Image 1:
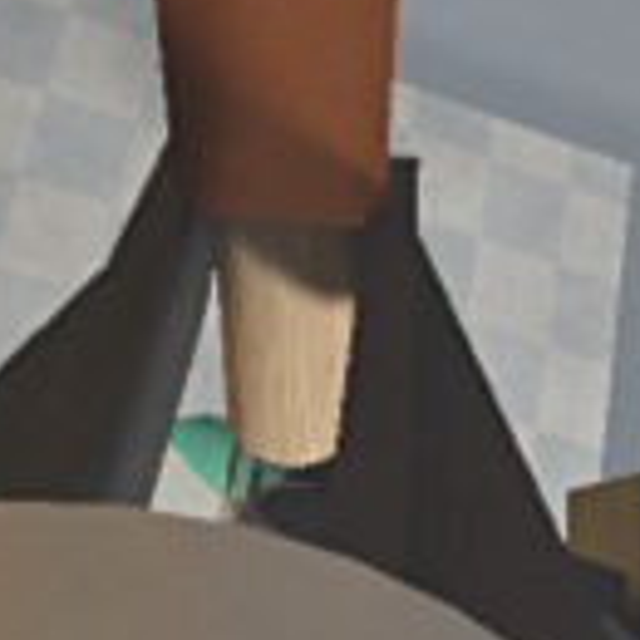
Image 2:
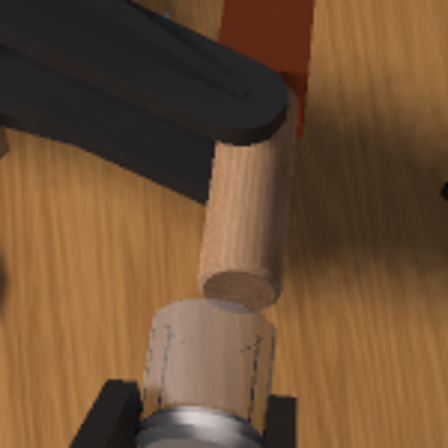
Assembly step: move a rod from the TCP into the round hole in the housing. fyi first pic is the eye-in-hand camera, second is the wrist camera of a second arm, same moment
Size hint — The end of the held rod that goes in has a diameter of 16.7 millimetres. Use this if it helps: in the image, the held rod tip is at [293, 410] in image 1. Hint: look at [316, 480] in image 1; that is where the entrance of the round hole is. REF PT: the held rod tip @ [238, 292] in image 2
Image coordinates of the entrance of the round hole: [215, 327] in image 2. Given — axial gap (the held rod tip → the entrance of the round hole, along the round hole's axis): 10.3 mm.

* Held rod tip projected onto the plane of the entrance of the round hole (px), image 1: [283, 451]
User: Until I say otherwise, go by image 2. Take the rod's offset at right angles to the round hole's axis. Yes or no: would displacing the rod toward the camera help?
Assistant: Yes
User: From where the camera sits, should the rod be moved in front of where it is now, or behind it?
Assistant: in front
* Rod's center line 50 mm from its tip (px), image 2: [259, 107]
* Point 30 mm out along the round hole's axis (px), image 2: [232, 192]
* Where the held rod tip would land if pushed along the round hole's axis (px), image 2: [233, 340]
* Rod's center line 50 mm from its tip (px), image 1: [290, 151]
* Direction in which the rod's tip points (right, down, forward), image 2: [-0.09, 0.87, -0.48]
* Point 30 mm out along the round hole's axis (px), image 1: [351, 353]
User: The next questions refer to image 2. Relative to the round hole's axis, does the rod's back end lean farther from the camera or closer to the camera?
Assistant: Farther
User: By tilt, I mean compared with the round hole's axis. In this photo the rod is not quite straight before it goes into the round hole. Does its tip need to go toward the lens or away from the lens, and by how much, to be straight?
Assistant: Away from the lens, 7°
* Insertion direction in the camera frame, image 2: [-0.10, 0.93, -0.36]
